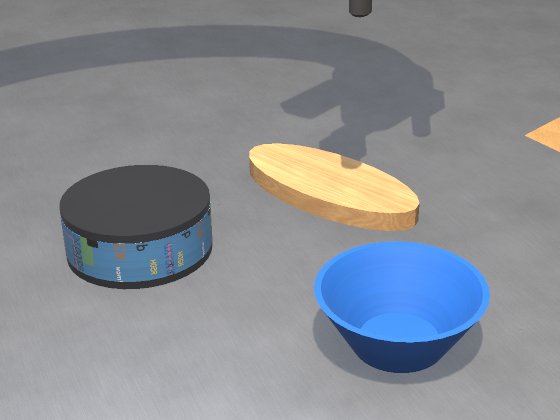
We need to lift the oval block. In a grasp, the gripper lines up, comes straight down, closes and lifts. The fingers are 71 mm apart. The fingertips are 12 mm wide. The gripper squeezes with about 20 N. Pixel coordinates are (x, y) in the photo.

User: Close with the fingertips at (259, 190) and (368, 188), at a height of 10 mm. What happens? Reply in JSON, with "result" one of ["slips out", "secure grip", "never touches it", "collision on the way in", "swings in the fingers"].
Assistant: {"result": "collision on the way in"}
